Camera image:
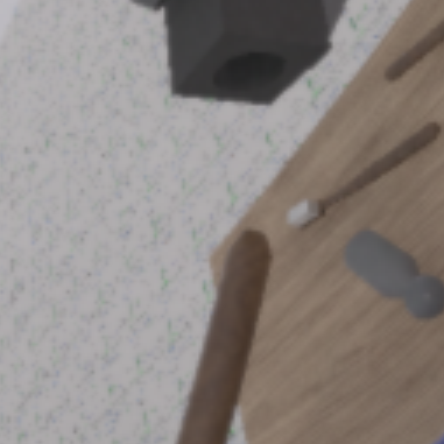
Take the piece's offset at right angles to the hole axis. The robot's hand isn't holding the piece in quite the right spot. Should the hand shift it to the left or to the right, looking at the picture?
It should shift it to the right.

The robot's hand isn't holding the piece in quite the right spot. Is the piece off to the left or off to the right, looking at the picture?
It's off to the left.

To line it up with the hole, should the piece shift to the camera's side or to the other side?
the camera's side

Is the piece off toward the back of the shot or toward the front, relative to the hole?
Toward the back

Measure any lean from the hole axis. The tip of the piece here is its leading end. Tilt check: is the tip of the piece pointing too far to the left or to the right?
right

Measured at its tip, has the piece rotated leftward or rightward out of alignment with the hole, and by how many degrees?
Rightward, 17°

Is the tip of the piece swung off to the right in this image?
Yes.

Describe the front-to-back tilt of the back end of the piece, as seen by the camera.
Leaning toward the camera
